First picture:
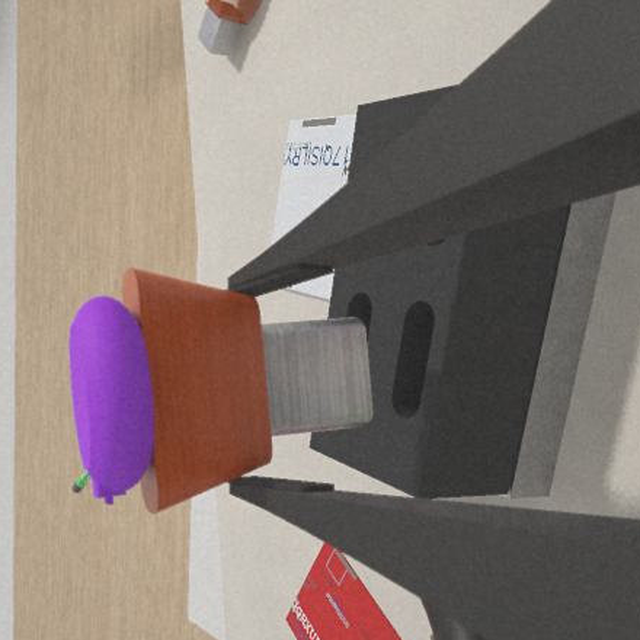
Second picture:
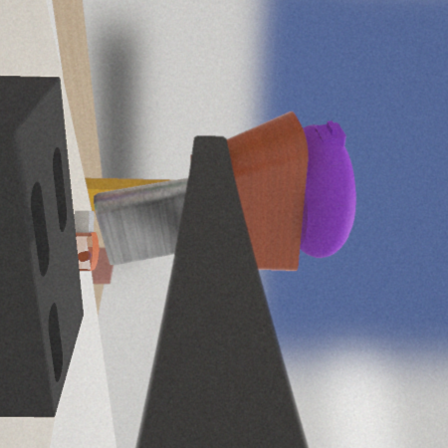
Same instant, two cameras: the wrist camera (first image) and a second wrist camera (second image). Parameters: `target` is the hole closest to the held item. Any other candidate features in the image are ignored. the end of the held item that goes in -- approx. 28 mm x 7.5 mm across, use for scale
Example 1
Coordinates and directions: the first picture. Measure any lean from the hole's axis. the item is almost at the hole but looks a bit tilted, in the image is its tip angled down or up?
its tip is angled up.
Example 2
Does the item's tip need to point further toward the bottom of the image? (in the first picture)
Yes
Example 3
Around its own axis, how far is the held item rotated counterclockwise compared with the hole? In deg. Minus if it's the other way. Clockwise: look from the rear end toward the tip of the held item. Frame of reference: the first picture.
14.3
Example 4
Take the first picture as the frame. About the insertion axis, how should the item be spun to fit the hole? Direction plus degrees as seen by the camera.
CW 14.3°
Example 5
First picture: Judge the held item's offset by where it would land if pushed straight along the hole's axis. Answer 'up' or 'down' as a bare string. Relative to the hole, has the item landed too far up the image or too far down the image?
down
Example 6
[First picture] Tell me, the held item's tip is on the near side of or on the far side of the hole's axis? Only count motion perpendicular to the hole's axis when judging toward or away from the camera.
Near side
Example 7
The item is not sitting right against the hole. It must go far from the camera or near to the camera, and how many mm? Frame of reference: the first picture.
Far from the camera, by 3.8 mm.
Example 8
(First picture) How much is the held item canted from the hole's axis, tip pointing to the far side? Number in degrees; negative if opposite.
-9.8
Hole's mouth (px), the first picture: (412, 360)
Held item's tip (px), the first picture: (362, 371)
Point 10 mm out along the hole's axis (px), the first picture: (382, 359)
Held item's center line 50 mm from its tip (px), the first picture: (173, 389)
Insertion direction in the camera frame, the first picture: [0.91, -0.01, 0.40]
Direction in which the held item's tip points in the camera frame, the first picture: [0.97, -0.10, 0.23]
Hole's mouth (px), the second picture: (40, 230)
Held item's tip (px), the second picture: (102, 231)
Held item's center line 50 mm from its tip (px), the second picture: (266, 202)
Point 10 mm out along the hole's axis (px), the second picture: (73, 230)
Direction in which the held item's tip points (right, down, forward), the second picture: [-0.98, 0.17, -0.11]
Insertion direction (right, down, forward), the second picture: [-1.00, -0.02, -0.03]
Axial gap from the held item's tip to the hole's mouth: 19.5 mm
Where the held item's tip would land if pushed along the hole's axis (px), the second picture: (35, 230)
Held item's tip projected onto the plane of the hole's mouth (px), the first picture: (421, 373)
